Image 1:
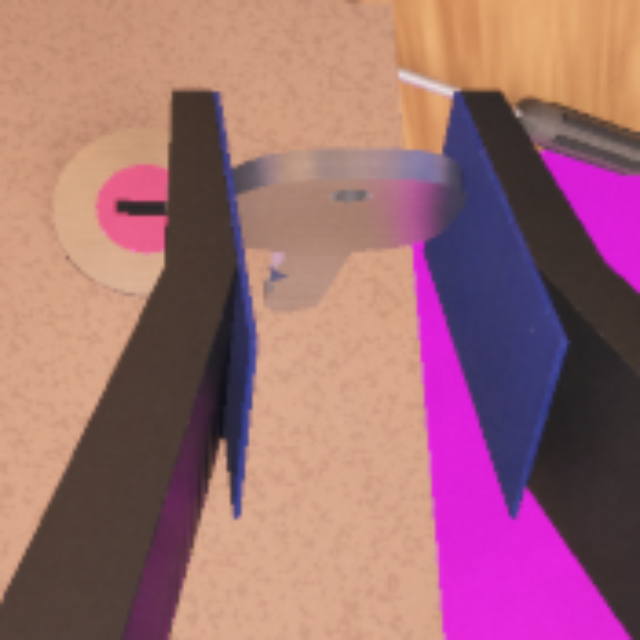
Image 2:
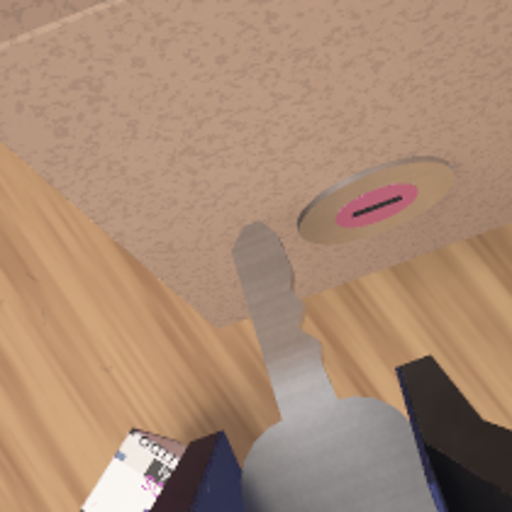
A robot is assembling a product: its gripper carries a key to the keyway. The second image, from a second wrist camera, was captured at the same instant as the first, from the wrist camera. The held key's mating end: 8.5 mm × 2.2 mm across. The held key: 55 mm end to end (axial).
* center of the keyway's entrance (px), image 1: [145, 208]
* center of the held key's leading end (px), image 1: [282, 304]
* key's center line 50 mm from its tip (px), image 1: [349, 181]
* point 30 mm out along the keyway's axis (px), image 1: [155, 98]
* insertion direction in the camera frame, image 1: [0.00, 0.47, 0.88]
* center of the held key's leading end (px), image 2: [254, 226]
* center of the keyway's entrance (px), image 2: [376, 206]
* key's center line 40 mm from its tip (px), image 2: [334, 478]
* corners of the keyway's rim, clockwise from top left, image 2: [351, 212], [401, 194], [401, 199], [352, 218]
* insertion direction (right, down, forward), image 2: [-0.32, -0.93, 0.18]
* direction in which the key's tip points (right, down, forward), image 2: [-0.29, -0.90, 0.33]
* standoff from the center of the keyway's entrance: 1.9 mm
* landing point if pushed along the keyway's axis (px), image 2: [250, 214]
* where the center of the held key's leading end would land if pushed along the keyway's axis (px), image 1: [280, 309]
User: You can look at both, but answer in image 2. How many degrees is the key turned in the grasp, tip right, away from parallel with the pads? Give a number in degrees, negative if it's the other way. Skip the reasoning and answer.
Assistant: 0
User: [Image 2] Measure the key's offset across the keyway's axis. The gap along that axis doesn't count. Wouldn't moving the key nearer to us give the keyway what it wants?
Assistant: No
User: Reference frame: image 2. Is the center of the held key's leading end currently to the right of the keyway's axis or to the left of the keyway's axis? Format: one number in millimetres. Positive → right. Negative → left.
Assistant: -19.1
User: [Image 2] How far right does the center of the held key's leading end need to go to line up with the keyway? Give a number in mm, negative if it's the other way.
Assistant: 19.1
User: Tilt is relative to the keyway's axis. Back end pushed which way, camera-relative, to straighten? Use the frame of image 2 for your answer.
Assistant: Away from the camera.
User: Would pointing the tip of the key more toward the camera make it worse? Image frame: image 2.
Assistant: No
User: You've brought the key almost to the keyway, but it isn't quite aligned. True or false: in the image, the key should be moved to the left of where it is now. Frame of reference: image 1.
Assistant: True
